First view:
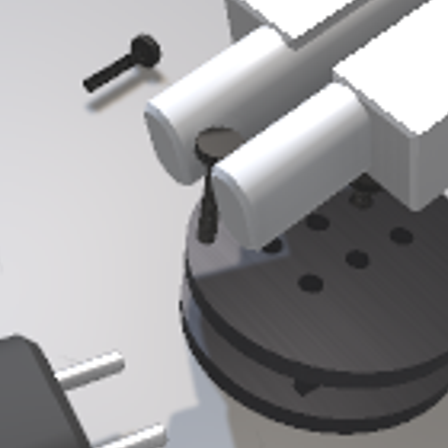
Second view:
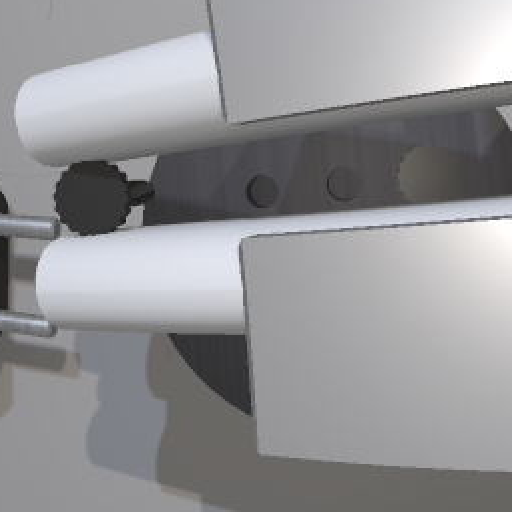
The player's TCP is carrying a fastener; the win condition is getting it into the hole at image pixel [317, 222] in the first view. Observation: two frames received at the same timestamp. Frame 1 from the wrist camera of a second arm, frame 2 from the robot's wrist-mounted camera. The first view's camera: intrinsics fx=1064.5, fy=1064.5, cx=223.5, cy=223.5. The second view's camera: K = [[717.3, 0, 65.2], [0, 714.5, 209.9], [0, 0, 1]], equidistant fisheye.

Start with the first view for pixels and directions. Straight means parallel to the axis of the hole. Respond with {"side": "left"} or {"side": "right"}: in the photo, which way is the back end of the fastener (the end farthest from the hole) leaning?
{"side": "right"}

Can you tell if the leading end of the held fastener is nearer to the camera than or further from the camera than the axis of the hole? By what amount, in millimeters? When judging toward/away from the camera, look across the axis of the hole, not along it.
nearer, 19.9 mm

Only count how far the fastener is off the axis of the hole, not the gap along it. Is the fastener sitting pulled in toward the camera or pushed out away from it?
Pulled in toward the camera, 19.9 mm.

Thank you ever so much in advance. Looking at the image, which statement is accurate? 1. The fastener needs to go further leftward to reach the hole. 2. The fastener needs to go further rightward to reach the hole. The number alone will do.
2

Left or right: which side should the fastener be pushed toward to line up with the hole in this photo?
right

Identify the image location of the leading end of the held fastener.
(205, 238)

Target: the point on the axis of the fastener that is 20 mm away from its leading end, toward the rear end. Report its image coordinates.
(218, 161)

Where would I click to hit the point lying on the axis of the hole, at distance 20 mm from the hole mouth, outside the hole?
(332, 152)

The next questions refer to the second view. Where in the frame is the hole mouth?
(343, 184)

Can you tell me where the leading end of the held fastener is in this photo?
(143, 192)

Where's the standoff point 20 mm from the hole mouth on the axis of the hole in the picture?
(338, 187)

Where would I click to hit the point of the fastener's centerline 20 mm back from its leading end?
(101, 197)

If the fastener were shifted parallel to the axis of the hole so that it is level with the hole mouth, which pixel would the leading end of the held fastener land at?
(160, 190)

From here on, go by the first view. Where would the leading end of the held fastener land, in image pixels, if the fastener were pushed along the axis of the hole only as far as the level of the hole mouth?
(202, 270)

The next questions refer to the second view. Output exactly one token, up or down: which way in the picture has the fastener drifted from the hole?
down

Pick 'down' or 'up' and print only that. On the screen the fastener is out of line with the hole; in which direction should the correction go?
up

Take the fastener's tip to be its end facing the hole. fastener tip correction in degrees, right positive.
3

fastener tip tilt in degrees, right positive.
-3
